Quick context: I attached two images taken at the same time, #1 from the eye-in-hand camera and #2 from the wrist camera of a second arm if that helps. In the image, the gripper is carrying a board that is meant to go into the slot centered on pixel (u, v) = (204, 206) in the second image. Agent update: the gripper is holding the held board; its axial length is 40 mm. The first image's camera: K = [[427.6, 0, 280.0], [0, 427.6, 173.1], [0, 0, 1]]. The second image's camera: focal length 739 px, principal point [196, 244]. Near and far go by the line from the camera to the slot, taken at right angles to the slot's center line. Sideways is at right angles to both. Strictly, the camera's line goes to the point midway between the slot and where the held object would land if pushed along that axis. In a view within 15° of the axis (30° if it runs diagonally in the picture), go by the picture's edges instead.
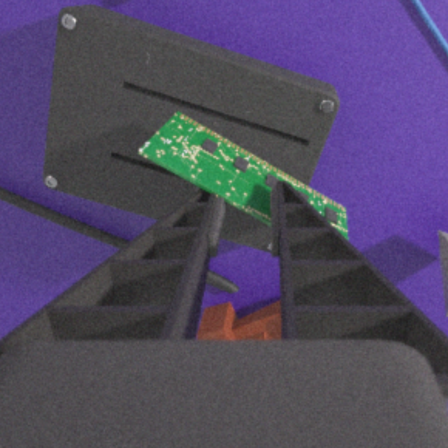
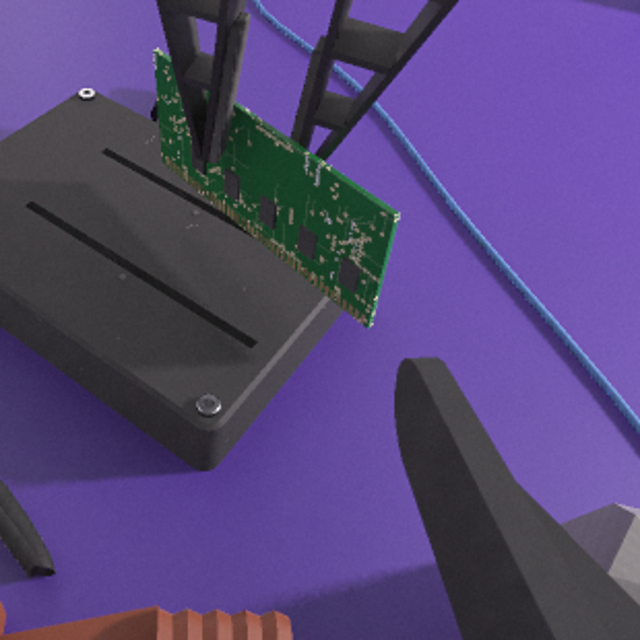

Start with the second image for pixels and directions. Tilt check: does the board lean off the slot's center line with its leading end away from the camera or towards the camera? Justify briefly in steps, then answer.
Leading end at [256, 236]
30 mm back along its center line: [260, 154]
If it were straight, that would be at [268, 152]
The difference has a component of 2.3 px towards the camera
At about 2.55 px/mm, that's 2.3 / 2.55 = 0.9 mm
Its back end leans asin(0.9 / 30) = 2° that way, so its leading end points away from the camera
Answer: away

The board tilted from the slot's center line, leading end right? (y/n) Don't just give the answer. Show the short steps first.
Leading end at [256, 236]
30 mm back along its center line: [260, 154]
If it were straight, that would be at [268, 152]
The difference has a component of 8.5 px left
At about 4.04 px/mm, that's 8.5 / 4.04 = 2.1 mm
Its back end leans asin(2.1 / 30) = 4° that way, so its leading end points right
Answer: yes

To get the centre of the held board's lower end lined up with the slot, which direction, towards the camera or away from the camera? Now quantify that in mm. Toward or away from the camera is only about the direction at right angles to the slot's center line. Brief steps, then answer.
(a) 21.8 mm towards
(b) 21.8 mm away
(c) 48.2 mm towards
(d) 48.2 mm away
The second image: leading end at [256, 236], slot at [204, 206]
The first image: leading end at [263, 162], slot at [217, 114]
Let g be the gap along the axis, d the offset away from the second image's camera, and s the offset to the right in the second image
s ≈ 16.1 mm
In the second image it looks -7.3 mm out along the axis: 0.73 g + 0.69 d - 0.03 s = -7.3
In the first image it looks 6.8 mm out along the axis: 0.33 g - 0.65 d - 0.69 s = 6.8
Solving: g = 11.3 mm, d = -21.8 mm
Answer: b

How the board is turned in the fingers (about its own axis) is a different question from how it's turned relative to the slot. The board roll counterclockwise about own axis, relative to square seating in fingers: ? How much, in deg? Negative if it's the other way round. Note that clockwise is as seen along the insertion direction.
-29

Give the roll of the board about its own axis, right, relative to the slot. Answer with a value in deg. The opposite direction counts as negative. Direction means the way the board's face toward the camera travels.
-13

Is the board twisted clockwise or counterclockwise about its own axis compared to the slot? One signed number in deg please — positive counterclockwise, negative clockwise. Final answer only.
-13
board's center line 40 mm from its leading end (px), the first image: [248, 211]
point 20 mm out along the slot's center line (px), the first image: [209, 128]
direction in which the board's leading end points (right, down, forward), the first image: [0.10, -0.44, 0.89]
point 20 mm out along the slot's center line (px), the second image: [207, 156]
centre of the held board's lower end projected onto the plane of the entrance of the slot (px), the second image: [251, 263]
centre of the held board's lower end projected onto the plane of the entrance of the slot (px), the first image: [265, 152]
